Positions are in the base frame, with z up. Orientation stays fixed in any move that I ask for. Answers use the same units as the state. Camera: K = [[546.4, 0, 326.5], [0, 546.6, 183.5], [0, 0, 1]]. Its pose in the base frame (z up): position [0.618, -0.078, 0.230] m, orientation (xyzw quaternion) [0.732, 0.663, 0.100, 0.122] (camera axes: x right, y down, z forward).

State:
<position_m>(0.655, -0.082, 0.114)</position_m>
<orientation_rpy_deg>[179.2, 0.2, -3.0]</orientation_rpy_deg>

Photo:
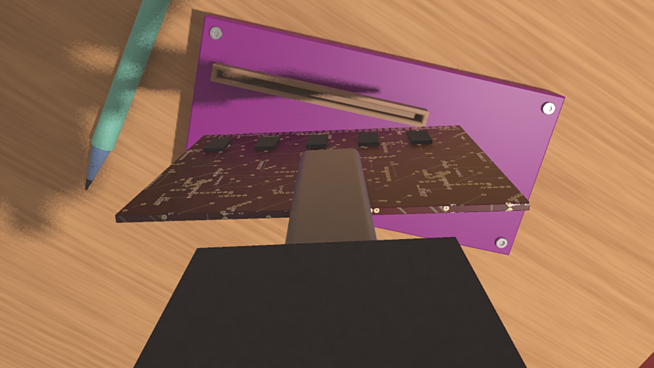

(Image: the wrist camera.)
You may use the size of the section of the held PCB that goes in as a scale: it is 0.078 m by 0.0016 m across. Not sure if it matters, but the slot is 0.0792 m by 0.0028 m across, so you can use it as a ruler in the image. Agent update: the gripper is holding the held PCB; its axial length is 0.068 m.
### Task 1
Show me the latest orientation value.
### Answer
[179.2, 0.2, -3.0]

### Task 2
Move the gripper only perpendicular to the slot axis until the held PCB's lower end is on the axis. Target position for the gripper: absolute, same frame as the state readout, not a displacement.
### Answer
(0.650, -0.086, 0.114)

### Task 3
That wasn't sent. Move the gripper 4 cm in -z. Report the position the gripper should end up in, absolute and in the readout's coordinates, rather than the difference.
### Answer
(0.655, -0.082, 0.074)
